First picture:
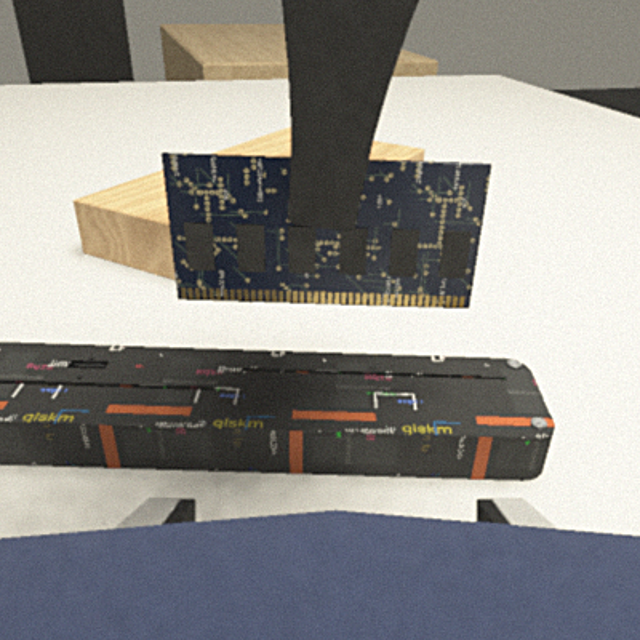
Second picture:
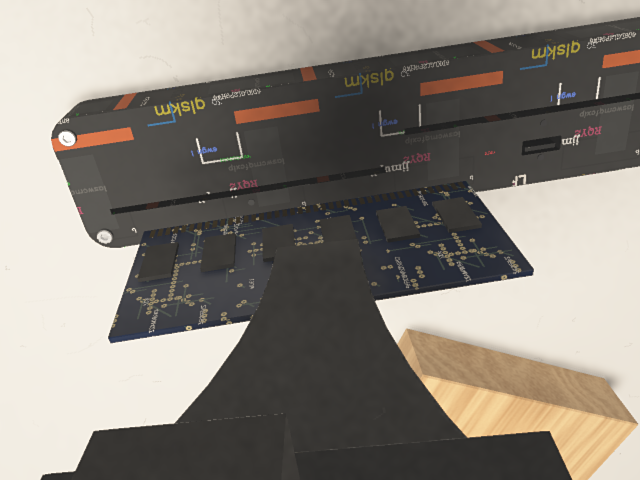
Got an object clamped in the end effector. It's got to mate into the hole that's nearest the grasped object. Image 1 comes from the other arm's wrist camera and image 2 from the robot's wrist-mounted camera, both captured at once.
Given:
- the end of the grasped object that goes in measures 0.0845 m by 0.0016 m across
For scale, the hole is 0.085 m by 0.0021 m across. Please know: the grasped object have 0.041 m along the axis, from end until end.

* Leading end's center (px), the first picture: (323,303)
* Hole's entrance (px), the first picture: (374,373)
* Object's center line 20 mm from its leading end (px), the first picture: (325,237)
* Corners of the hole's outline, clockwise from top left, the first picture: (246,367), (501,376), (502,379), (245,371)
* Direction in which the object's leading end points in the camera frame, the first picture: [-0.03, 0.84, 0.54]
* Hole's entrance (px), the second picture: (248,190)
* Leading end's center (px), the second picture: (306,208)
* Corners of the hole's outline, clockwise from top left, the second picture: (114,208), (380,167), (381,173), (116,214)
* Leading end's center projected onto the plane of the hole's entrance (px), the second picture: (300,168)
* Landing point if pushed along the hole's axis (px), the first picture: (322,380)

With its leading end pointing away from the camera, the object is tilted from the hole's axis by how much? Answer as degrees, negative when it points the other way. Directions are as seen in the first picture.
-1.3

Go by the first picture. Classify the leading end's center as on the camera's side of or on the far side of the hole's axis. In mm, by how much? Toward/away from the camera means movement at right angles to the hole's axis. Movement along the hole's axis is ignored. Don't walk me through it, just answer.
Camera's side, 5.3 mm

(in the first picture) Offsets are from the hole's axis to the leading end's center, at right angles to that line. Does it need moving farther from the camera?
Yes.
